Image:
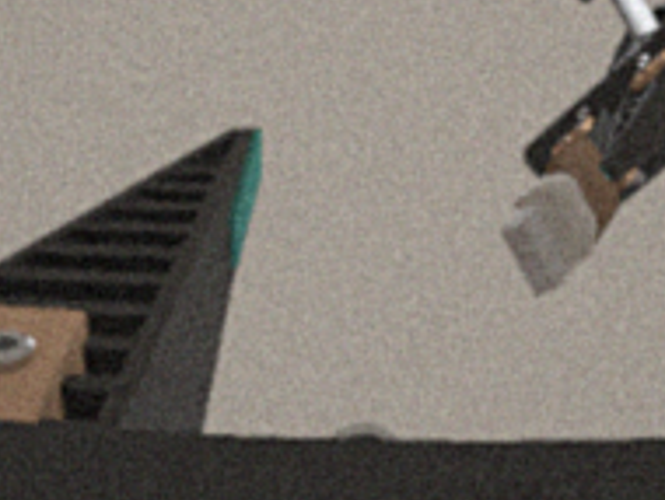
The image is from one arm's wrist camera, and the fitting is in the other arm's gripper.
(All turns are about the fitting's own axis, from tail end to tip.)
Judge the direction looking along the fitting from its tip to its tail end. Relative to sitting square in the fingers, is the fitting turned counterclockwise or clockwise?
Clockwise

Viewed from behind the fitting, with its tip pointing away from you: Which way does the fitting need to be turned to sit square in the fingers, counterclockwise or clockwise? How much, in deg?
14° clockwise
